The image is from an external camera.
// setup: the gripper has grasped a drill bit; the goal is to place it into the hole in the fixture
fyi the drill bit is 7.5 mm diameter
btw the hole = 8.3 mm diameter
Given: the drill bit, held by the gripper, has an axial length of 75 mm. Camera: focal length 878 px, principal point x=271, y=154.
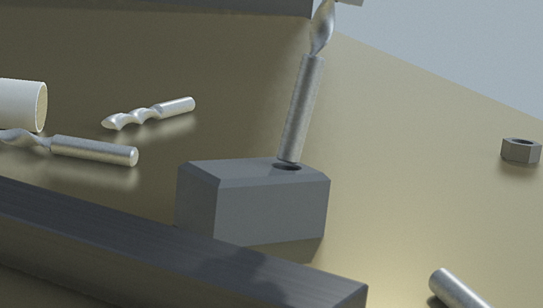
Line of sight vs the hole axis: 76 deg
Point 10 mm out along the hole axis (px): x=290, y=135
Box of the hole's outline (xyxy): [273, 163, 299, 170]
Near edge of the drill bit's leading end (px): x=286, y=162
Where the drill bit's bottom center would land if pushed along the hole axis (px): x=286, y=166
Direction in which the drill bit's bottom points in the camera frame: [-0.25, 0.96, 0.14]
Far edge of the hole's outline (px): x=286, y=163
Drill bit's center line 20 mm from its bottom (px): x=303, y=98
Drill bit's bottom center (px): x=286, y=161
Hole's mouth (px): x=286, y=166
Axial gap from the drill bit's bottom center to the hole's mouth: 1.6 mm

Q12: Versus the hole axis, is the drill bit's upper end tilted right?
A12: Yes

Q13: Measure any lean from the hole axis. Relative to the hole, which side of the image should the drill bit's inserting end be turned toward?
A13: Right

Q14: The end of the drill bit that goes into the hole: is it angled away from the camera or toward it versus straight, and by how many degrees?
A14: Toward the camera, 5°

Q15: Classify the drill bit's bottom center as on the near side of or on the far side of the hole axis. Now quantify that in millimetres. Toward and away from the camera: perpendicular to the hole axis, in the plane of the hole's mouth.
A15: 0.6 mm to the far side
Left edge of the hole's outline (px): x=273, y=165
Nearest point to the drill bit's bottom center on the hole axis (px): x=287, y=161
